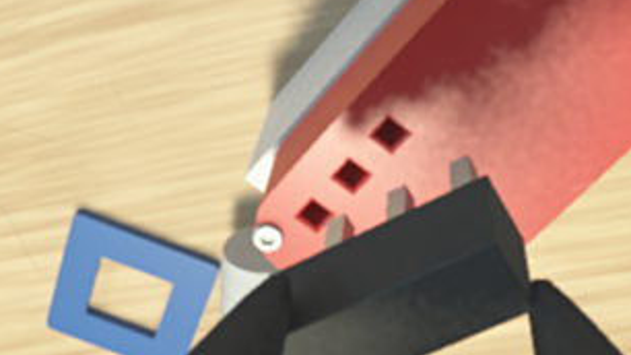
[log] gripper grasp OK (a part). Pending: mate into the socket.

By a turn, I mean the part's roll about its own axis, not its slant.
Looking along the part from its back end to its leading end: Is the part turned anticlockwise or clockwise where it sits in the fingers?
anticlockwise
